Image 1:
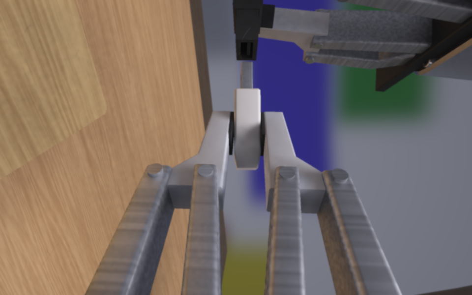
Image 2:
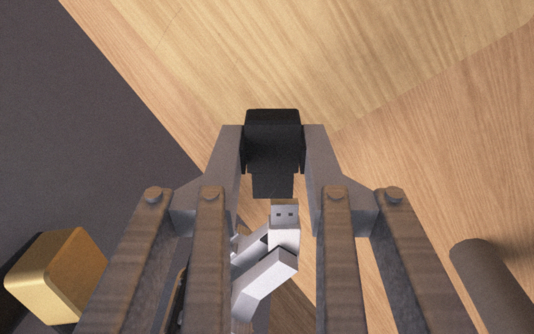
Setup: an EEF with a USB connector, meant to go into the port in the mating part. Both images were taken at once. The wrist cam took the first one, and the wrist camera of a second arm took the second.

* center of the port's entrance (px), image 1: (246,50)
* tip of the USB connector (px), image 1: (246,68)
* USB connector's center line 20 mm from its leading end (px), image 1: (246,112)
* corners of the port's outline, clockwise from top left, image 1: (240,42), (253,42), (252,58), (240,58)
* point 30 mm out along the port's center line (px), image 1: (244,120)
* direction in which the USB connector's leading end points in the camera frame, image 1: [0.00, -0.99, 0.16]
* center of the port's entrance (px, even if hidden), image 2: (272,191)
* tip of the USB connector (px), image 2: (284,201)
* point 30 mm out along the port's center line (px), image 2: (272,239)
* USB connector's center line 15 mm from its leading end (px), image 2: (283,226)
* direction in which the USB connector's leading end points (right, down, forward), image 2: [-0.01, -0.84, -0.55]
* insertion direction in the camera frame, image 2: [-0.01, -0.82, -0.57]
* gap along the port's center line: 5.2 mm
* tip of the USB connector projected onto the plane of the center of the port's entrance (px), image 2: (284,191)
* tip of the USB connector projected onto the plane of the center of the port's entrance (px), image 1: (246,56)

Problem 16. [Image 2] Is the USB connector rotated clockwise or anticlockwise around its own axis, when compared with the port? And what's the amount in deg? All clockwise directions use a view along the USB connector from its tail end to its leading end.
2.0 deg clockwise

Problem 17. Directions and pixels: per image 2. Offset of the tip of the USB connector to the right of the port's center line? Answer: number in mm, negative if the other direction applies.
5.0

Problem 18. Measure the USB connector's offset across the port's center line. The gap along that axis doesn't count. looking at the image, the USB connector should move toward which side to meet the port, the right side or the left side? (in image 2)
the left side

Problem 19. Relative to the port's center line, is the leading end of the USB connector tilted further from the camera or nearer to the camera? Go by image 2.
further

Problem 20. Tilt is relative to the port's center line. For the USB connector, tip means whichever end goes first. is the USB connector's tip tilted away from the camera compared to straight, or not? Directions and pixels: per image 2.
yes
